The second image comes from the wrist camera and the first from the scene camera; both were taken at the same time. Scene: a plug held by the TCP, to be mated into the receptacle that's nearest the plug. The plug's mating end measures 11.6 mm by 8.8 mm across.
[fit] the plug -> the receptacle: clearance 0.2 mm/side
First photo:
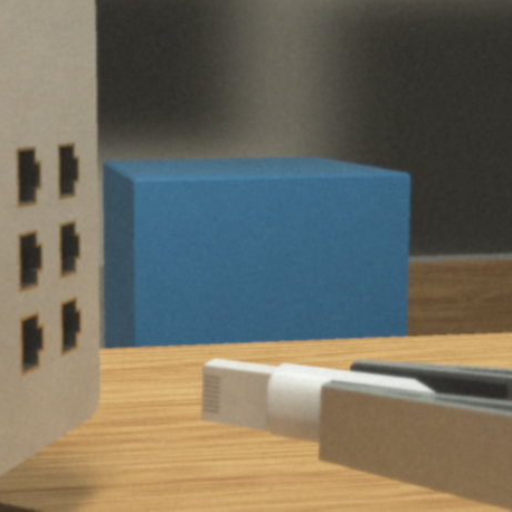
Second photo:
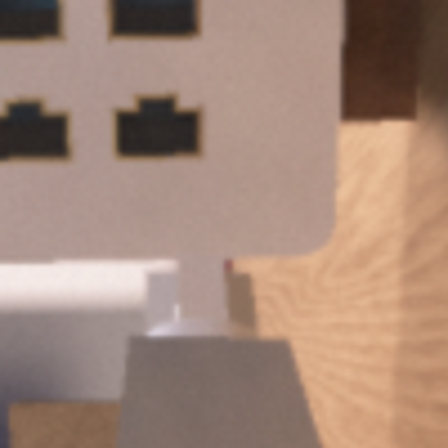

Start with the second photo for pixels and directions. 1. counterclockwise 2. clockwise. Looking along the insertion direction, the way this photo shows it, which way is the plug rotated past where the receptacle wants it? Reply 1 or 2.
2
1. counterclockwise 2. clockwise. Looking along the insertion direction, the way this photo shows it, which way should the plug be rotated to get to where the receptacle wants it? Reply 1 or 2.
1
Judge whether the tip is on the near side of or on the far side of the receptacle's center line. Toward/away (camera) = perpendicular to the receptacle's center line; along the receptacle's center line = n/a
Far side
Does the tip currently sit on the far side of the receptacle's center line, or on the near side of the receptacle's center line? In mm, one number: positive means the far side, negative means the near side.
2
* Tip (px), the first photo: (207, 389)
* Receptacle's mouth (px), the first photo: (30, 343)
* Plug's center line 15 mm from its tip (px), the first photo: (277, 399)
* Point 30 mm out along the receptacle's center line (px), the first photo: (149, 357)
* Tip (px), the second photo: (197, 295)
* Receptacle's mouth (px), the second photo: (157, 134)
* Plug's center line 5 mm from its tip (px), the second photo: (198, 319)
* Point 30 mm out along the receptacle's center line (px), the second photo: (155, 227)
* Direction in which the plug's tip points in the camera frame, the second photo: [-0.01, -0.45, 0.89]
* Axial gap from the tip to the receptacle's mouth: 44 mm
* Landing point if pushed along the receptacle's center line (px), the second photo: (190, 143)
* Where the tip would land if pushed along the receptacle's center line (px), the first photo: (26, 365)
